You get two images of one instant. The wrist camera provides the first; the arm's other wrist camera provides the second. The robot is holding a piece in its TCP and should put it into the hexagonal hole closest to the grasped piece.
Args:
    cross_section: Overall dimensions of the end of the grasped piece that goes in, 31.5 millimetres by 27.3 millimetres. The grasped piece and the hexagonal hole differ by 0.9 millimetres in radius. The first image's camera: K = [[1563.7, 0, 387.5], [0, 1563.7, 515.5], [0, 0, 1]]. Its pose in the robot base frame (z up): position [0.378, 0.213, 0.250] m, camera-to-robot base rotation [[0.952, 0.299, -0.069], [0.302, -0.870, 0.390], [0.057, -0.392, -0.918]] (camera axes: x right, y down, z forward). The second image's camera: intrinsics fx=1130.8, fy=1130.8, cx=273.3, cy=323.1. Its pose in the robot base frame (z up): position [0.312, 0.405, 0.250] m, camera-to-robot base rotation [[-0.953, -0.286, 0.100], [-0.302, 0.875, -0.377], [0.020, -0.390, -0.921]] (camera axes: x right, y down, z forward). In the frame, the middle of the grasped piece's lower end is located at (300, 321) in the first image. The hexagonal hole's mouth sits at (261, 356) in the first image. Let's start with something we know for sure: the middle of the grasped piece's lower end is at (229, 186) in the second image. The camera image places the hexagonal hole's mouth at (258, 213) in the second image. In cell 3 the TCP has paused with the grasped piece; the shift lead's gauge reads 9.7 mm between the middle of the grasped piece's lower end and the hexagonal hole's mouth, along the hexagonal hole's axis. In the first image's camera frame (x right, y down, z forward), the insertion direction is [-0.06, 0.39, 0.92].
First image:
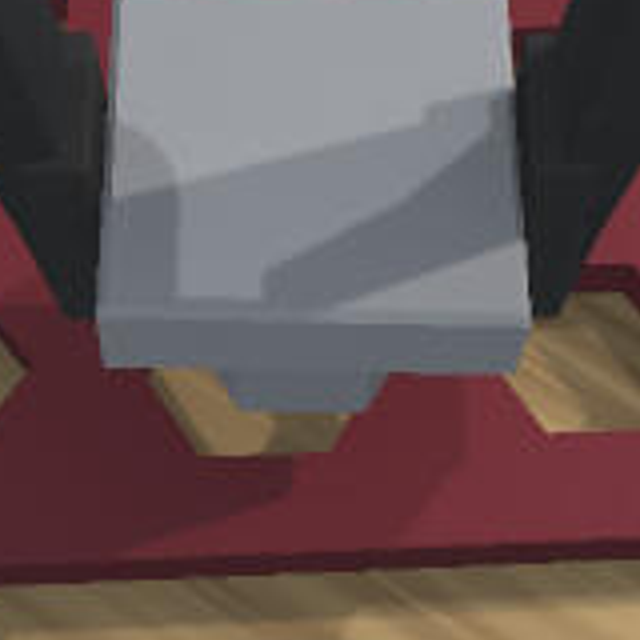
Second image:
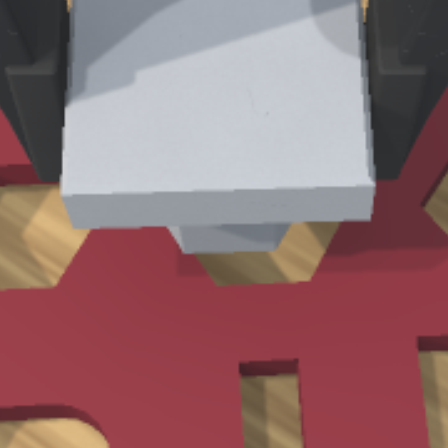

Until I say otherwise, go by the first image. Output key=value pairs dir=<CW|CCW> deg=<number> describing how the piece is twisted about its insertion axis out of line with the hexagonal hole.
dir=CW deg=2

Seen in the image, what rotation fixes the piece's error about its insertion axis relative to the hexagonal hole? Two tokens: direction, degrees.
anticlockwise 2

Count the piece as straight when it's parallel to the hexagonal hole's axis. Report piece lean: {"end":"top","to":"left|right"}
{"end":"top","to":"right"}

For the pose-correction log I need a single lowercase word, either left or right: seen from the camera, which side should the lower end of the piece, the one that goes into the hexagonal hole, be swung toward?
right
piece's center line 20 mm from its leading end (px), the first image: (307, 235)
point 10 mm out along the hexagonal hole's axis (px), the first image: (259, 318)
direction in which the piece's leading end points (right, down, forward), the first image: [-0.09, 0.39, 0.91]
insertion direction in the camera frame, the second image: [-0.02, 0.39, 0.92]
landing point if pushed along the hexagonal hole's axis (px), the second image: (230, 212)
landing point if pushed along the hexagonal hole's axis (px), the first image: (300, 358)

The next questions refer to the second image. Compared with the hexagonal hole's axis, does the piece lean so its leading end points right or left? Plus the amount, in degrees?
2° right

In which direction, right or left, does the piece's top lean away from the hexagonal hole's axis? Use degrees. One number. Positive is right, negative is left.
-2

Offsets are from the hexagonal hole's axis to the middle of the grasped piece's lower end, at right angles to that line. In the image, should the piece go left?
No
